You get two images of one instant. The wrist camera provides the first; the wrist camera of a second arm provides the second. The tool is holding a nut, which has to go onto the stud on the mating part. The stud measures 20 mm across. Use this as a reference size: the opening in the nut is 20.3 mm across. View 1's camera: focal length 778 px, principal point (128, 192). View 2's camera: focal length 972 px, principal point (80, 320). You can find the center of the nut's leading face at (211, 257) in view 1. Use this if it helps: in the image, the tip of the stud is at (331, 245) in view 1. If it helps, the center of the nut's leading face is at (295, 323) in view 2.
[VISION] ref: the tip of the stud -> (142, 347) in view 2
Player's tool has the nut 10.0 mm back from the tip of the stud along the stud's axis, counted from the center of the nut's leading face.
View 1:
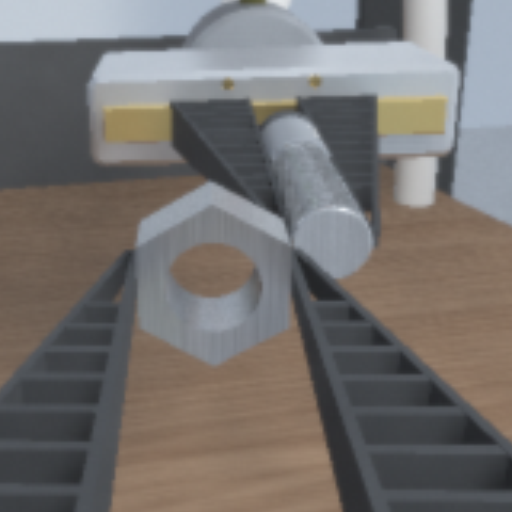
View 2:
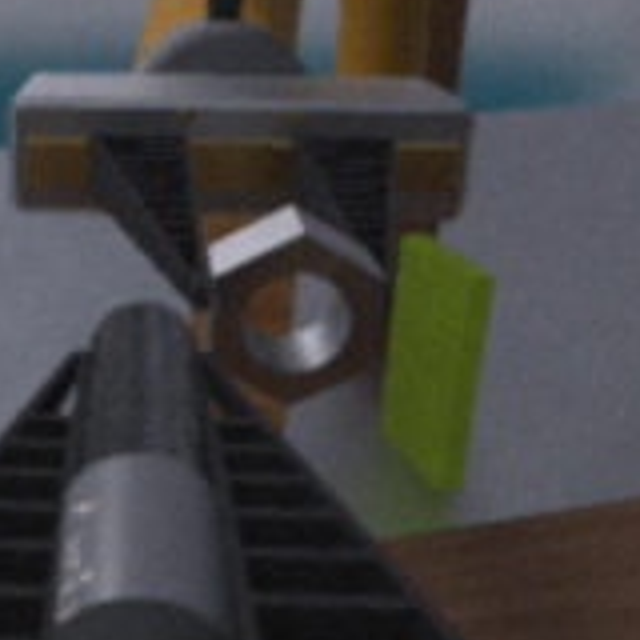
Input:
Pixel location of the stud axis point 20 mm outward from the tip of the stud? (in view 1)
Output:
(347, 281)
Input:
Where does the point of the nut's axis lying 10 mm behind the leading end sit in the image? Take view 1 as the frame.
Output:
(212, 274)
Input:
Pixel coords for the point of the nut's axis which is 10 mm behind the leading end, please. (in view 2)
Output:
(288, 303)
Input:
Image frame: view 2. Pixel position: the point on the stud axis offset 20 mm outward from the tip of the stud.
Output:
(143, 308)
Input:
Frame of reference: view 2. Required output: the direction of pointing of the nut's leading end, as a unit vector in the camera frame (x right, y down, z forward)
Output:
[-0.07, 0.40, -0.91]
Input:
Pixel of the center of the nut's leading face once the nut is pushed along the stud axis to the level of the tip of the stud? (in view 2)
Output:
(303, 344)
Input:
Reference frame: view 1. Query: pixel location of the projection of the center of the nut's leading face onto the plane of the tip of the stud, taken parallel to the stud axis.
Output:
(210, 240)
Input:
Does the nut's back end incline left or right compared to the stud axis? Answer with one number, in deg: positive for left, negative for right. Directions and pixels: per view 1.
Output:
-0.5
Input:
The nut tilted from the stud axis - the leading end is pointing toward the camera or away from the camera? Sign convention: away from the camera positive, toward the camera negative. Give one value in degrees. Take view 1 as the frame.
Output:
2.0
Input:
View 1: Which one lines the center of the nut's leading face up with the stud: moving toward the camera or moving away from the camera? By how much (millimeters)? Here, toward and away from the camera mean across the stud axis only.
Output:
8.2 mm away
